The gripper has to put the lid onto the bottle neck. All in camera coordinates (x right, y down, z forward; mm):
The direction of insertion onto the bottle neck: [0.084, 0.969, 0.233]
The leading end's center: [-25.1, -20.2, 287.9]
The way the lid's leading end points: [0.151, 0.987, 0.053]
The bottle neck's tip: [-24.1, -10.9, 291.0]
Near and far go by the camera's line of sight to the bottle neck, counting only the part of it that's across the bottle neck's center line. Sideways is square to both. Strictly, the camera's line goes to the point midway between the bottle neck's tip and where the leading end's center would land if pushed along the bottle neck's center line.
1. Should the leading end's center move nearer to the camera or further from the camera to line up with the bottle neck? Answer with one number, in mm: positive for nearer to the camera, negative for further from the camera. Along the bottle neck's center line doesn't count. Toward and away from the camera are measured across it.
-1

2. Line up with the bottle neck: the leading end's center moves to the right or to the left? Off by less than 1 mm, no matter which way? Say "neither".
neither

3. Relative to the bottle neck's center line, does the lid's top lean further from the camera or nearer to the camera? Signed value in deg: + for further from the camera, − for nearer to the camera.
11

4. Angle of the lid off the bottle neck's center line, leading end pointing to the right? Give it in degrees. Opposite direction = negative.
3
